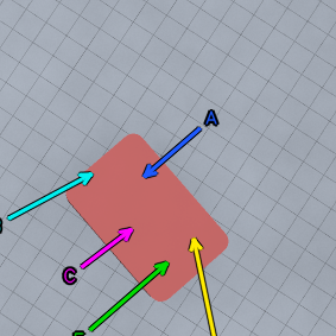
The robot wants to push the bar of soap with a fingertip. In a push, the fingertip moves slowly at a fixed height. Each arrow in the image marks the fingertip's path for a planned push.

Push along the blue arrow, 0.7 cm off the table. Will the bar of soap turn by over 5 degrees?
Yes
